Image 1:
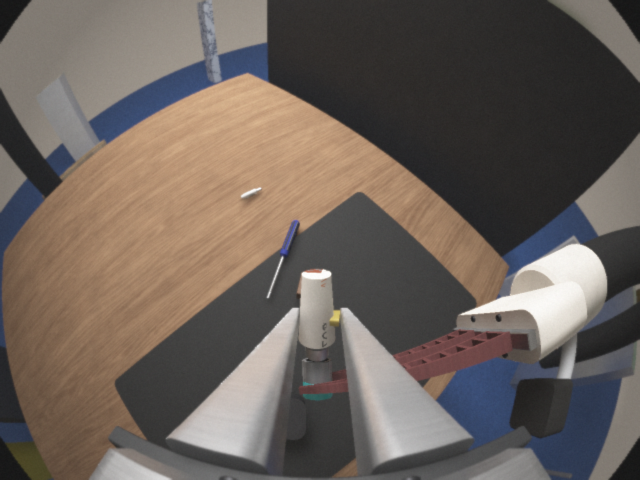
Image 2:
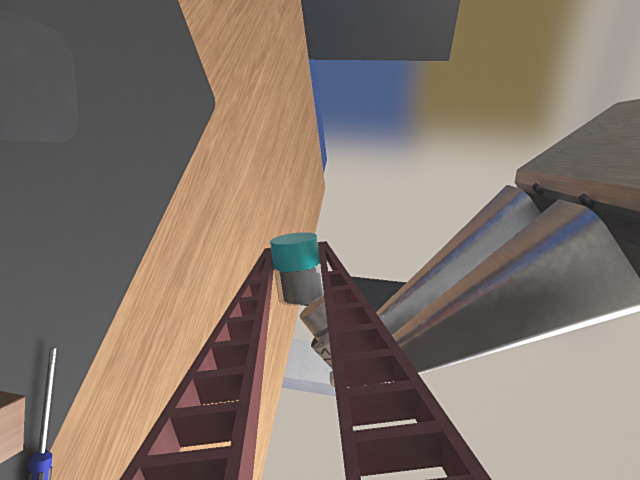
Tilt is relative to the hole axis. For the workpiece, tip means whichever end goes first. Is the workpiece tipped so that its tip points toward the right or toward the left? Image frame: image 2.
Its tip points toward the left.

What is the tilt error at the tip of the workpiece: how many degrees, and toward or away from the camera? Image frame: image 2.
7.1° away from the camera

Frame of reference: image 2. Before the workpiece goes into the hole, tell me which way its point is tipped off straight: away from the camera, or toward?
Away

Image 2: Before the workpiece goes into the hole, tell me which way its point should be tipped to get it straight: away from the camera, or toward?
Toward

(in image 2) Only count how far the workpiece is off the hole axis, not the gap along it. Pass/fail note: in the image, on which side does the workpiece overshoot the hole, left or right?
Right

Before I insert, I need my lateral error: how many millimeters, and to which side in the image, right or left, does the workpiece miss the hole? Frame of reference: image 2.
4 mm, right

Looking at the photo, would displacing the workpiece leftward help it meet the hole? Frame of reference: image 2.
Yes
